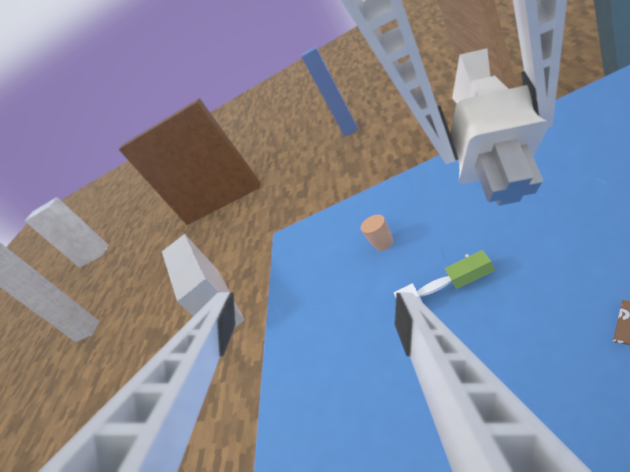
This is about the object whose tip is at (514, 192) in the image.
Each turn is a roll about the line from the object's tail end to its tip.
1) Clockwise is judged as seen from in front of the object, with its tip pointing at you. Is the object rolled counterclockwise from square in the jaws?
No

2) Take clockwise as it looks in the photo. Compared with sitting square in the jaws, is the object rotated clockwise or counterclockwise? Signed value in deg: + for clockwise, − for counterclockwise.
16

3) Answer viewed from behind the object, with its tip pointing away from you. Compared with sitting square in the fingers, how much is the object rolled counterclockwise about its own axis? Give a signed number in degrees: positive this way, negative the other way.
16
